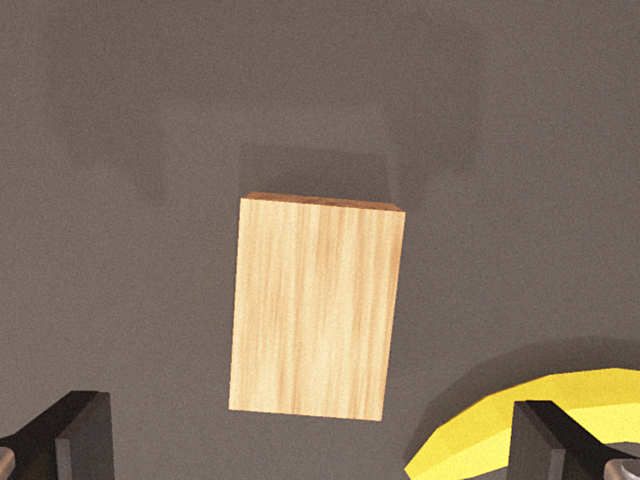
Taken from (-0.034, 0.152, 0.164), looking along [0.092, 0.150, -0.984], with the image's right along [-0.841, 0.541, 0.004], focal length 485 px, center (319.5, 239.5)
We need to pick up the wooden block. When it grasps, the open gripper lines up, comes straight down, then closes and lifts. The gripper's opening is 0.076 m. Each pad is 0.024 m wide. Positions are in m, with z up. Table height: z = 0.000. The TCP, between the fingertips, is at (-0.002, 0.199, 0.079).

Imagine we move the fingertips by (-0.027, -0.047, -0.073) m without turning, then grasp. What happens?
It slips out as the fingers close.

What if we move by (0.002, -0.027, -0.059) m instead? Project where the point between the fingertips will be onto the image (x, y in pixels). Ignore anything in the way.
(260, 268)

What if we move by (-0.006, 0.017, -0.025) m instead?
(370, 428)

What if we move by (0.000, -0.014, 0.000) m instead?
(271, 395)

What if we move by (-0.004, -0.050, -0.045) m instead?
(225, 200)

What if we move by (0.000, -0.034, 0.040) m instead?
(122, 437)

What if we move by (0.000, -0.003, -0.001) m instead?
(303, 438)
